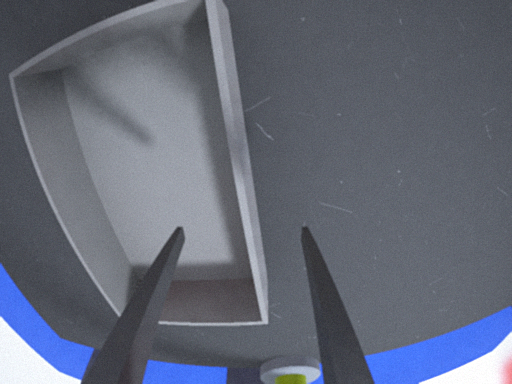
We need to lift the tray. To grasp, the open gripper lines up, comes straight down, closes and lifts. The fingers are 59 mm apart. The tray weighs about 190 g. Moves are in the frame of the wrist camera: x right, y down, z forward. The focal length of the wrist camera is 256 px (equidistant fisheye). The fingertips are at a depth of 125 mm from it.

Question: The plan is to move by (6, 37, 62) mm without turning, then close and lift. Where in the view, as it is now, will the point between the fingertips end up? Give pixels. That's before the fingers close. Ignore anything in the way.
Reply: (255, 268)

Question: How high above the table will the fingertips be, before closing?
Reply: 24 mm

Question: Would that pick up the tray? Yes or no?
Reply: Yes
